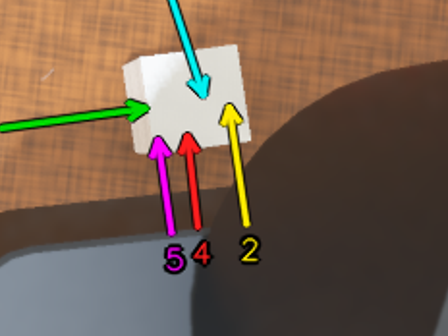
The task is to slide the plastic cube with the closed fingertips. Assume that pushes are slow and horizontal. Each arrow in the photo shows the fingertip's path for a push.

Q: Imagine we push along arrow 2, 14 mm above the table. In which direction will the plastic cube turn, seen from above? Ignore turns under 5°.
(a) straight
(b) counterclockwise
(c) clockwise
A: b
